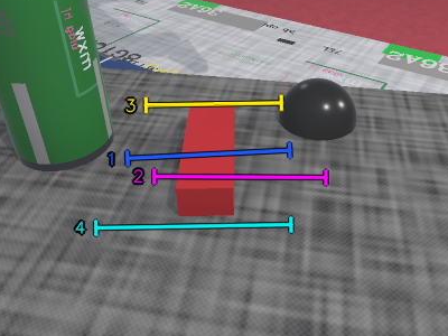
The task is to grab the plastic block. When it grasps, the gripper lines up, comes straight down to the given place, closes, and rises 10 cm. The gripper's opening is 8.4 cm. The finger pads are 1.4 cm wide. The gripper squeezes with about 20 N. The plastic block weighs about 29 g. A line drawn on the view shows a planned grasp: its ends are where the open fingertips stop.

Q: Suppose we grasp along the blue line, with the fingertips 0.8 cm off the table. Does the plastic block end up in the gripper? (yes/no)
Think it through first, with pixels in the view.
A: Open fingertips: (127, 158) and (289, 150)
Way in: clear.
The fingers overlap it by 0.9 cm from their tips.
Width at the pads: 2.6 cm
Once gripped, the pads press on it head-on.
Weight: about 29 g
Center of mass: (209, 151), 0.2 cm horizontally from the middle of where it's gripped
The pads can hold that.
Answer: yes
